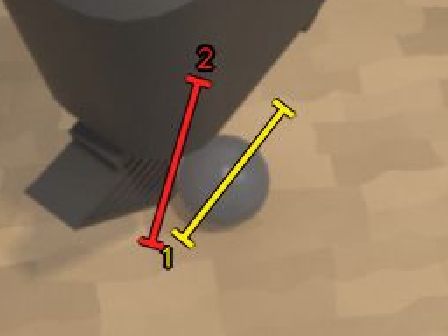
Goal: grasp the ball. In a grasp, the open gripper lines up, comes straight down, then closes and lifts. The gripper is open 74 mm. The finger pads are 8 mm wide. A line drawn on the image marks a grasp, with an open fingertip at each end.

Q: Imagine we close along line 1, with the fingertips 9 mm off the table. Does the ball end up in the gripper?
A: Yes.
